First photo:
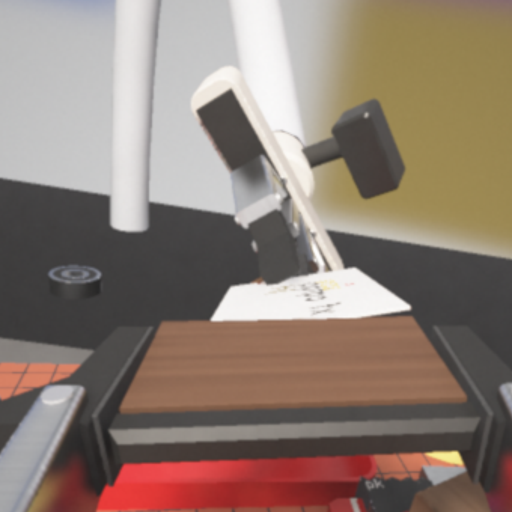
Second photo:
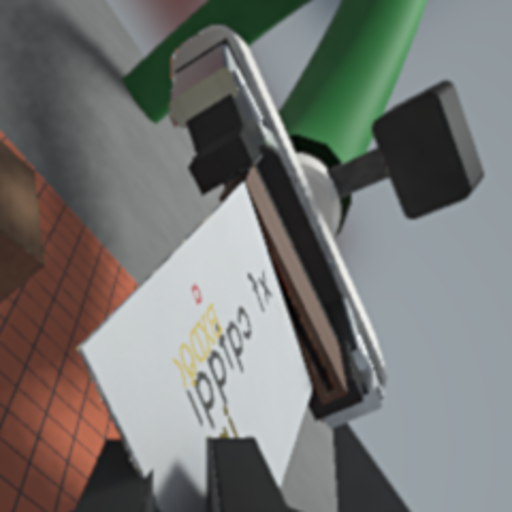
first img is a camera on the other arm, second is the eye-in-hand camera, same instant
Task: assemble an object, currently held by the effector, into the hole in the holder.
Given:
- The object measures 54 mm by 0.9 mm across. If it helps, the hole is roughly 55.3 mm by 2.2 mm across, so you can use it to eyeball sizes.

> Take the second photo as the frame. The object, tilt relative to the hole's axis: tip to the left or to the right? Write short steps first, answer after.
Tip at (279, 293)
50 mm back along its center line: (226, 393)
If it were straight, that would be at (276, 375)
The difference has a component of 50.3 px to the left
At about 5.51 px/mm, that's 50.3 / 5.51 = 9.1 mm
Its tail end leans asin(9.1 / 50) = 10° that way, so its tip points to the right
=> Right

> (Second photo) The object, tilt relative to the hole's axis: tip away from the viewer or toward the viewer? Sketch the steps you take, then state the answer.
Tip at (279, 293)
50 mm back along its center line: (226, 393)
If it were straight, that would be at (276, 375)
The difference has a component of 20.0 px away from the viewer
At about 5.03 px/mm, that's 20.0 / 5.03 = 4.0 mm
Its tail end leans asin(4.0 / 50) = 5° that way, so its tip points toward the viewer
=> Toward

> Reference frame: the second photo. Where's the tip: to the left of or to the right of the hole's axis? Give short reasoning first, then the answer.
Tip at (279, 293), hole at (287, 302)
Gap along the axis ≈ 4.6 mm
Pushed straight in, it lands at (279, 287)
Its miss has a component of 8.1 px to the left
Scale that way ≈ 4.02 px/mm
Offset = 8.1 / 4.02 = 2.0 mm
=> Left

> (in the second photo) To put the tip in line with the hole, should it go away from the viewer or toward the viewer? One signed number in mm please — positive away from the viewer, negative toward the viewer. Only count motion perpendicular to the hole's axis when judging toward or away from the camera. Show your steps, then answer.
The second photo: tip at (279, 293), hole at (287, 302)
The first photo: tip at (305, 324), hole at (289, 332)
Let g be the gap along the axis, d the offset away from the second photo's camera, and s the offset to the right in the second photo
s ≈ -2.0 mm
In the second photo it looks -2.3 mm out along the axis: 0.3 g + 0.95 d + 0.02 s = -2.3
In the first photo it looks 1.6 mm out along the axis: 0.44 g - 0.34 d + 0.83 s = 1.6
Solving: g = 4.5 mm, d = -3.8 mm
=> 3.8

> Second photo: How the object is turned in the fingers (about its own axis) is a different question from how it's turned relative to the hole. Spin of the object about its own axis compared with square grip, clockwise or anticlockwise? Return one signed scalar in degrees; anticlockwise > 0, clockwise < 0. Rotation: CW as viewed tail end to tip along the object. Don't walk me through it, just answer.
22

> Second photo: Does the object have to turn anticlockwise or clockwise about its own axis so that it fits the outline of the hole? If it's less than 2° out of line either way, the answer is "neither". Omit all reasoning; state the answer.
Anticlockwise

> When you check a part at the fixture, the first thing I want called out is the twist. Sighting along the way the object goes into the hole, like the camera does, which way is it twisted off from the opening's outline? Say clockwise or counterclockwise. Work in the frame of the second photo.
clockwise

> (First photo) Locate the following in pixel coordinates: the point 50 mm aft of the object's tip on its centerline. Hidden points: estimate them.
(296, 292)

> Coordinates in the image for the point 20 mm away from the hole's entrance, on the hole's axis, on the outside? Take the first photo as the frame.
(286, 301)

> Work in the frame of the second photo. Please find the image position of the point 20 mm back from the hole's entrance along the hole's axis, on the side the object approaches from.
(287, 329)

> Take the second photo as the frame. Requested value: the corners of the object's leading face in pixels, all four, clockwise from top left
(242, 189), (246, 188), (310, 383), (307, 384)

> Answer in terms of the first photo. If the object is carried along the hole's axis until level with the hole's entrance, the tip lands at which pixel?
(306, 332)

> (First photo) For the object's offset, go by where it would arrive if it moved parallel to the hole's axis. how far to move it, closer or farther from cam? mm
closer, 0.6 mm

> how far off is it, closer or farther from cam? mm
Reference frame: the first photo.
farther, 0.6 mm

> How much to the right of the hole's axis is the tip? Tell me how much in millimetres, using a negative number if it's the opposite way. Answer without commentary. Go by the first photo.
4.3

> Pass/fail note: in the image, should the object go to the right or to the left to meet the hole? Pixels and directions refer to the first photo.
To the left
